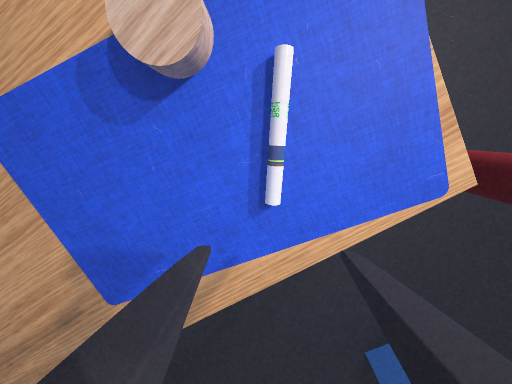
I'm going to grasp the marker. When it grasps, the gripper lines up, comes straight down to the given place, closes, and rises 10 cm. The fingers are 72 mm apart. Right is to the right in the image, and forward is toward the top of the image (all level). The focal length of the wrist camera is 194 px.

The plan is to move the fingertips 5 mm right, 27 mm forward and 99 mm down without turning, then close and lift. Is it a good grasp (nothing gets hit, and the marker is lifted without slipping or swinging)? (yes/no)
yes
